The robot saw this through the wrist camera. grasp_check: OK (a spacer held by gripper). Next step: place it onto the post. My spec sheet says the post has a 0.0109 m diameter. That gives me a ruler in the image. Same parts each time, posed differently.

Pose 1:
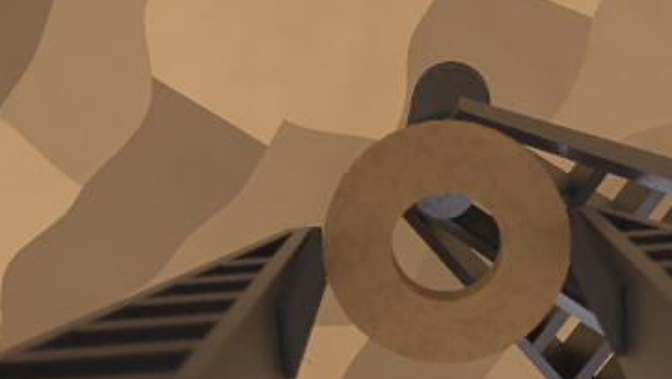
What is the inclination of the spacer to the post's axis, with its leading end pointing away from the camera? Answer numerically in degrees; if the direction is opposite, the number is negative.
7
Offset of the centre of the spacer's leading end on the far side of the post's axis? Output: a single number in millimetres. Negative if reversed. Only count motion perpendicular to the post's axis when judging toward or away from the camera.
7.3
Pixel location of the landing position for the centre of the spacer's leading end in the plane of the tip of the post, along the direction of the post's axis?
[446, 228]
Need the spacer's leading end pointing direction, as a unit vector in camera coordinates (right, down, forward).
[-0.01, -0.27, 0.96]
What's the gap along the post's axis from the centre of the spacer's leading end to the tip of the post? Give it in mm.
5.0 mm

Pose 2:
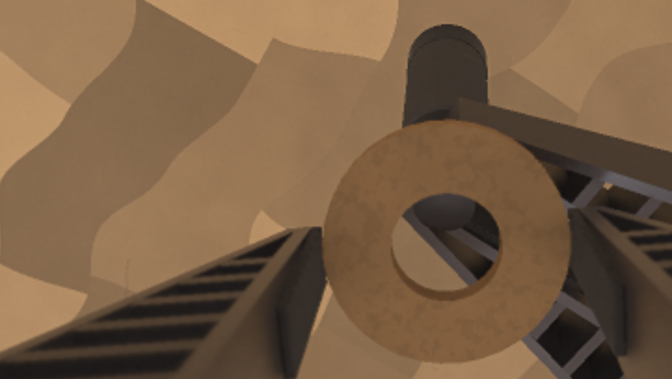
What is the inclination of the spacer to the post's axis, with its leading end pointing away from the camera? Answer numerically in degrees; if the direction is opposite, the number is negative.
19
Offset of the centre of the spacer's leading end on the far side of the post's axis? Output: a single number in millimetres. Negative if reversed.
2.2
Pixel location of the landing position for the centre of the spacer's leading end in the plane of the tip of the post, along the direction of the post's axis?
[446, 216]
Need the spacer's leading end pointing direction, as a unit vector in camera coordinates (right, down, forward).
[-0.01, -0.27, 0.96]
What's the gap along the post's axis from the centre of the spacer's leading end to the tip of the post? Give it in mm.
7.4 mm

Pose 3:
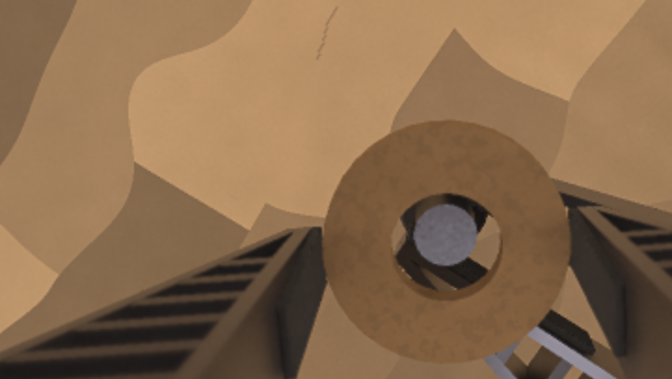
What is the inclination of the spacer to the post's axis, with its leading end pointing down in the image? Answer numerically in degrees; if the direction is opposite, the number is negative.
0
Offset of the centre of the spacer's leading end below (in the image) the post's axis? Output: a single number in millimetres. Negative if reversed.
0.0
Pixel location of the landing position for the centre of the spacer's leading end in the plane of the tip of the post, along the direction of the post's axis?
[445, 235]
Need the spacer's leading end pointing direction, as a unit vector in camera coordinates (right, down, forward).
[-0.01, -0.27, 0.96]
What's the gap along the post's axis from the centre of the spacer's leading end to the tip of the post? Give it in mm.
Unclear from nearly end-on: roughly 0 to 9 mm. A side view would settle it.

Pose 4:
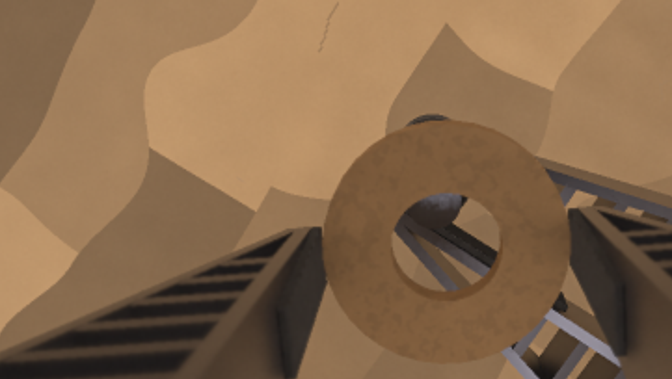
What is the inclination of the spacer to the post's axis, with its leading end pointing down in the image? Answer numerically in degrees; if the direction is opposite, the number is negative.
0
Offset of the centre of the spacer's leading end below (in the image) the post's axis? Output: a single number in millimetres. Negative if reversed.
0.4
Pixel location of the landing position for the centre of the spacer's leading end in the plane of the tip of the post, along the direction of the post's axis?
[443, 204]
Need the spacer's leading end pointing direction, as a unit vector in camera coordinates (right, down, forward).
[-0.01, -0.26, 0.96]
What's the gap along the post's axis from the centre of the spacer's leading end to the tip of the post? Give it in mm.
Unclear from nearly end-on: roughly 14 to 35 mm. A side view would settle it.

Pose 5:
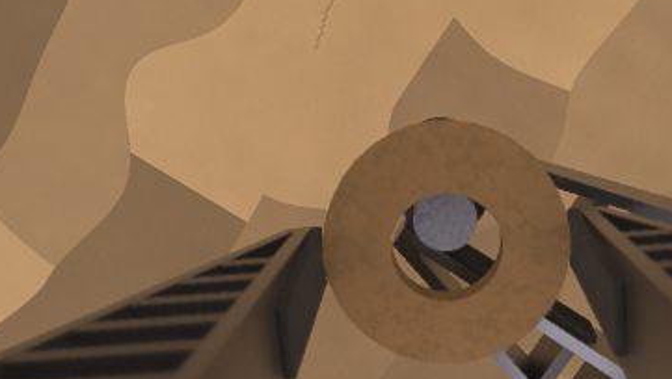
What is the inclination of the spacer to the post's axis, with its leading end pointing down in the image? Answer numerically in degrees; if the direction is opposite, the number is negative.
0
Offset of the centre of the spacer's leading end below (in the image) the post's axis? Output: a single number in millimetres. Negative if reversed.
3.3
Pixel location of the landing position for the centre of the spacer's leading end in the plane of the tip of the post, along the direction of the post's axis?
[445, 238]
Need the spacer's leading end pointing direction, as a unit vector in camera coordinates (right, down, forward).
[-0.01, -0.27, 0.96]
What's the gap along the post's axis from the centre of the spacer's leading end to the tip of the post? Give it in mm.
Unclear from nearly end-on: roughly 0 to 7 mm. A side view would settle it.

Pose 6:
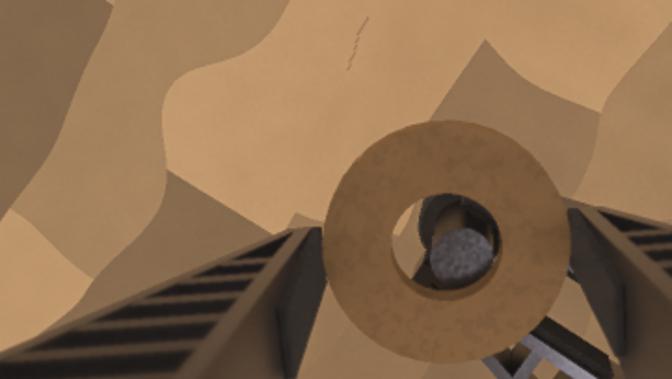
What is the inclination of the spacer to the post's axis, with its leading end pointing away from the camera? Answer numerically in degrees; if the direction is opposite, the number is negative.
0
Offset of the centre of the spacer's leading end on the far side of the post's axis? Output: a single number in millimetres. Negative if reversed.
-3.5
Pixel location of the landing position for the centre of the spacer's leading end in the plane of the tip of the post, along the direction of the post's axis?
[446, 237]
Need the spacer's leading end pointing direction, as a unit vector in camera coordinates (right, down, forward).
[-0.01, -0.27, 0.96]
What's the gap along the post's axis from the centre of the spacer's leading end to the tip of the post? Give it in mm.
1.1 mm

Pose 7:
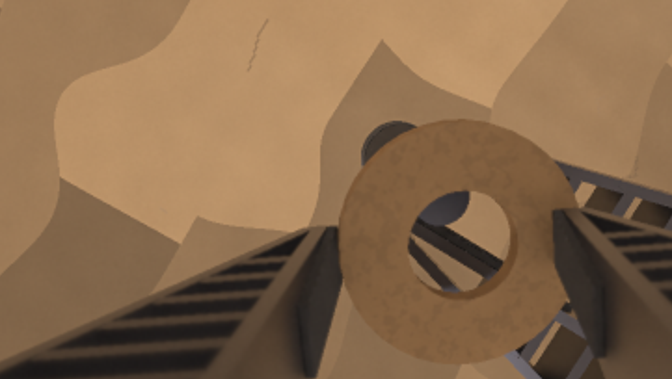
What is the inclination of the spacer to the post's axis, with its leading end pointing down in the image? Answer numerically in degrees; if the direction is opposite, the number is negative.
0
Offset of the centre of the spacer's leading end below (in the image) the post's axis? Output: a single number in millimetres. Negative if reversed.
5.3
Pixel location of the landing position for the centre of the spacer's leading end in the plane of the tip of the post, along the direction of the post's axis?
[443, 224]
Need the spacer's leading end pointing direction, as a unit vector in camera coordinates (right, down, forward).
[-0.17, -0.20, 0.97]
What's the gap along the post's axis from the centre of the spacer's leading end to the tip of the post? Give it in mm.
Unclear from nearly end-on: roughly 2 to 21 mm. A side view would settle it.

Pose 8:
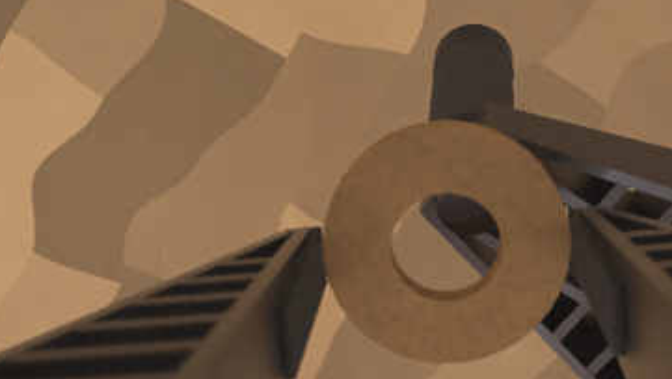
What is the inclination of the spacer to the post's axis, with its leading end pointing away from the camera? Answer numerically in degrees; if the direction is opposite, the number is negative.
20
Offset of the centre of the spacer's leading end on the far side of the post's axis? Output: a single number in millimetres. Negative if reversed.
0.5
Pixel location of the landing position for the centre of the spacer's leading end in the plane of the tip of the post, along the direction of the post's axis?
[447, 212]
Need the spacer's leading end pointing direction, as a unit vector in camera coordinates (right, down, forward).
[-0.01, -0.27, 0.96]
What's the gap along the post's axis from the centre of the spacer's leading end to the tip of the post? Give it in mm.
8.4 mm
